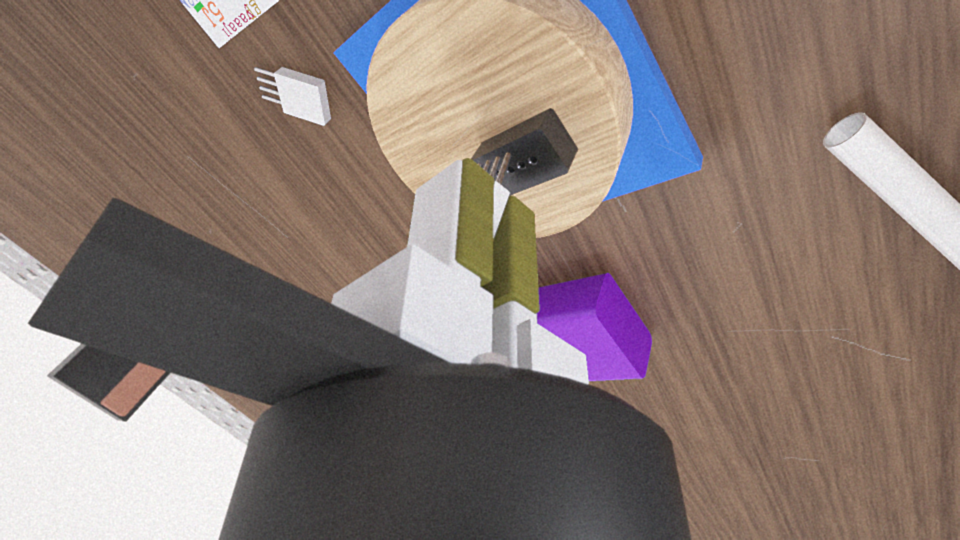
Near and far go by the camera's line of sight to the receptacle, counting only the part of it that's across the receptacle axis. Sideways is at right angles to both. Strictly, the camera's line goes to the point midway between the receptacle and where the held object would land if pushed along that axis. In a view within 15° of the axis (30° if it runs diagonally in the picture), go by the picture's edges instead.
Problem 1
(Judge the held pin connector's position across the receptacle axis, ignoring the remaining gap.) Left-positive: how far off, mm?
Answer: 5.5 mm

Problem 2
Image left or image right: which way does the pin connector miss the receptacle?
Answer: Image left

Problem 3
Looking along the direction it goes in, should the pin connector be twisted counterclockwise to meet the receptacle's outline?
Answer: No.

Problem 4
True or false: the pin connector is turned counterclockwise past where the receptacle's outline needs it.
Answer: True

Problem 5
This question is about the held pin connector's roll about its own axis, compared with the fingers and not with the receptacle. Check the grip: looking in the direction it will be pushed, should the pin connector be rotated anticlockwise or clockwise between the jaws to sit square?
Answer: It should be rotated clockwise between the jaws.

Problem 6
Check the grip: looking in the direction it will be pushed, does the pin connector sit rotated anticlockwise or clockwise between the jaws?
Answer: It sits rotated anticlockwise between the jaws.

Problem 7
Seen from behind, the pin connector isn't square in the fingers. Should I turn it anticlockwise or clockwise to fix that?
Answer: clockwise

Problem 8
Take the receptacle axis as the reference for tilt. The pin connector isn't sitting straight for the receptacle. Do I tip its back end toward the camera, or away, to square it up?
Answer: Toward

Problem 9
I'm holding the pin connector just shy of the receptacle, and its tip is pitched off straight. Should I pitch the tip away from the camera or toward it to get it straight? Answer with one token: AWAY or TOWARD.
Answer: AWAY

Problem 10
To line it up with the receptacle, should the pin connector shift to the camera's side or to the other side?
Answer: the other side

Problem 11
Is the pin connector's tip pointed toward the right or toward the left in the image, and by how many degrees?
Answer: Toward the left, 9°
